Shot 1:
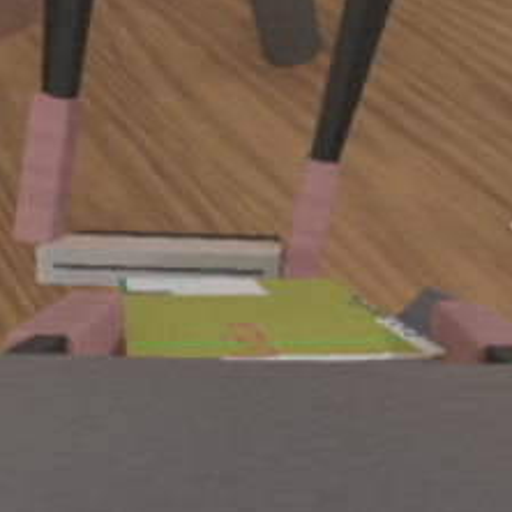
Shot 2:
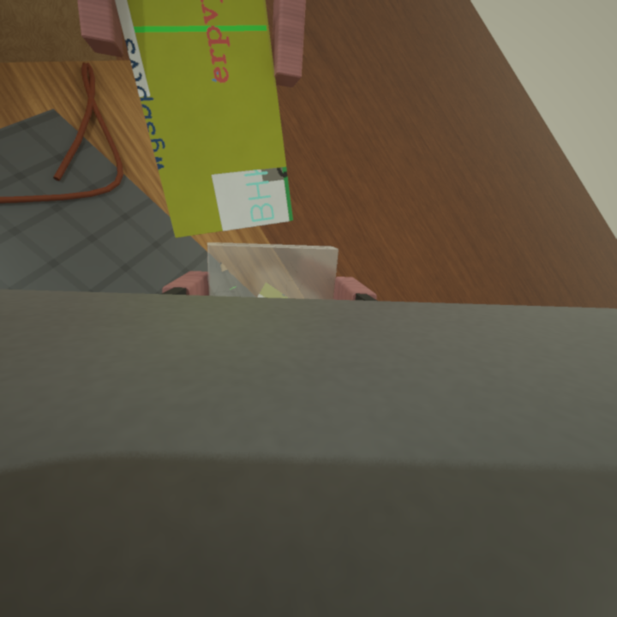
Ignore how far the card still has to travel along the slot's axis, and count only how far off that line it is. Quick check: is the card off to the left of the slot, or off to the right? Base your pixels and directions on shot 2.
It's off to the left.

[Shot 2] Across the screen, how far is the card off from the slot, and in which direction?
18 mm to the left

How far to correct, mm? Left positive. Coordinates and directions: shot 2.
-18 mm

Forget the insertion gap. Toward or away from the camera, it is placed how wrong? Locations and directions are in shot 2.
Too much toward the camera

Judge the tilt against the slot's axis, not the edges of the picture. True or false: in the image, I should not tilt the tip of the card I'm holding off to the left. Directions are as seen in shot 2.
False

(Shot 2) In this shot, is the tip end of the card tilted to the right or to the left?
It's tilted to the right.
